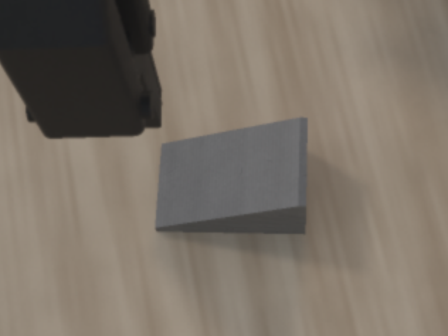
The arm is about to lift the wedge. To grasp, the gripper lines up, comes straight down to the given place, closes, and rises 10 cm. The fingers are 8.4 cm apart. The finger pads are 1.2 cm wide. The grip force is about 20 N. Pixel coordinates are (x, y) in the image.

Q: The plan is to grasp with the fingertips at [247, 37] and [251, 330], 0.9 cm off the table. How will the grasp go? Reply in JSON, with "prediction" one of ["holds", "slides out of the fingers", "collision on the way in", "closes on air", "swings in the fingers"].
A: {"prediction": "holds"}
